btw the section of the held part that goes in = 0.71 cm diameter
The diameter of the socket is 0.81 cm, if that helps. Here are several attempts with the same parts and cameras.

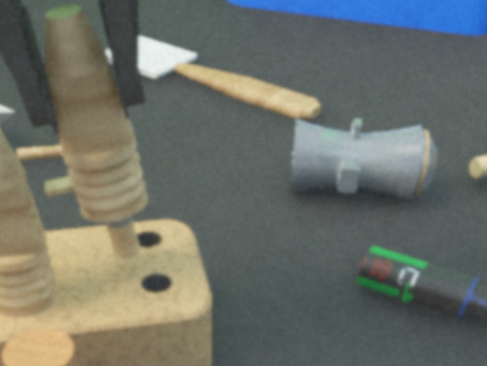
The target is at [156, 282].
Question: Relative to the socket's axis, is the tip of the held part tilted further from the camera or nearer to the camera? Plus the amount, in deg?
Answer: 0 degrees

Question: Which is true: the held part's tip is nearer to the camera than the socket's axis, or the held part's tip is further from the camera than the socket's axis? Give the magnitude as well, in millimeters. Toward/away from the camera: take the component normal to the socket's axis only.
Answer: further, 8.9 mm

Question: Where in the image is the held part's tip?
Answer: [126, 250]

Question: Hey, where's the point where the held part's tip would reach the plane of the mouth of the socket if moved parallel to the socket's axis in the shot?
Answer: [128, 265]

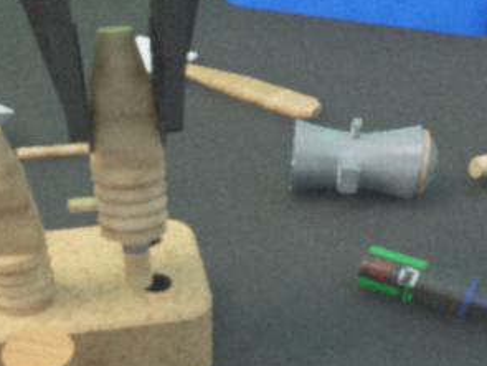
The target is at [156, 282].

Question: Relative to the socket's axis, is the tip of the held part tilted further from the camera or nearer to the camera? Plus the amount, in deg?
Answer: nearer, 11 degrees

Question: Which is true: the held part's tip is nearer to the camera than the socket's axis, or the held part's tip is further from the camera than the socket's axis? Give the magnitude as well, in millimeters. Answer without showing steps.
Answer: nearer, 0.5 mm

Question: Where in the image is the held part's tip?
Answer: [139, 282]

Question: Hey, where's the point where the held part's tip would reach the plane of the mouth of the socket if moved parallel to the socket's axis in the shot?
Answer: [139, 285]
